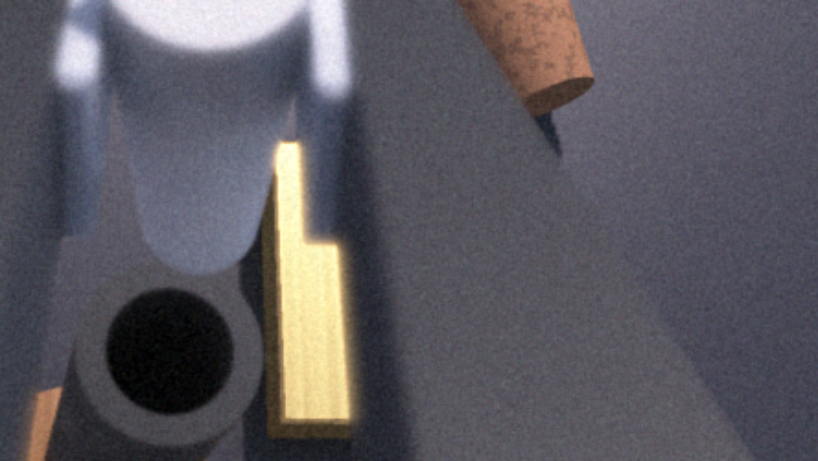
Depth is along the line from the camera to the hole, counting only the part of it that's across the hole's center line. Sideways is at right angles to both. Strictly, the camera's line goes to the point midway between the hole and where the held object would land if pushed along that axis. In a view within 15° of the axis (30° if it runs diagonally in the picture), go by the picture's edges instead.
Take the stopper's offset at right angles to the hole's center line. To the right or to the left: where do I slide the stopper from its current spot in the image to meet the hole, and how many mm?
To the right, 2.5 mm
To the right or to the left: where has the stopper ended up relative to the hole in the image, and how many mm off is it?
To the left, 2.5 mm
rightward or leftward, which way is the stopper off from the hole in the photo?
leftward
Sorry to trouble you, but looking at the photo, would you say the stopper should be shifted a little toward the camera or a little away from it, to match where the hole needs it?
toward
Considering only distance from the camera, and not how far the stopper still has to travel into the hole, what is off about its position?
It is too far from the camera
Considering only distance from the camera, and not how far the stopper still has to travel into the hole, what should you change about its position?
Move it closer to the camera
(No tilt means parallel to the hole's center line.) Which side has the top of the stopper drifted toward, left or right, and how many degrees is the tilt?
Left, 7°
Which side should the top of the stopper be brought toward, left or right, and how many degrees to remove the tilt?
Right, 7°
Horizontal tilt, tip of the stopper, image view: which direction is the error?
Right
